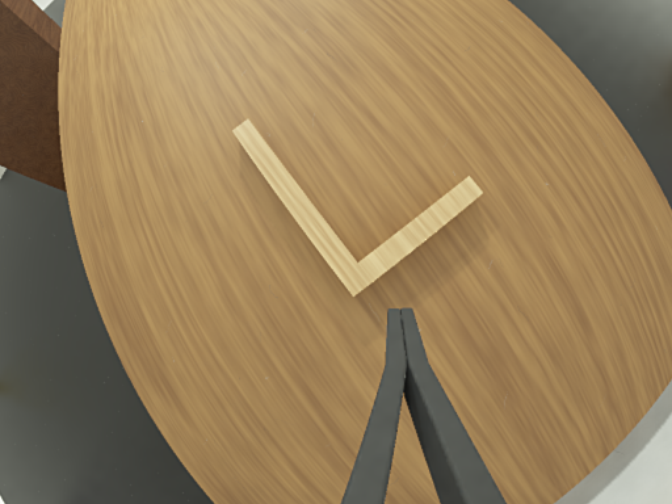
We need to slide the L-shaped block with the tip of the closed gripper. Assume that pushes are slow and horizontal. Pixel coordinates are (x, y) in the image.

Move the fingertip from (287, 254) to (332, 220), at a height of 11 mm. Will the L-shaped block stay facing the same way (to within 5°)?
Yes.
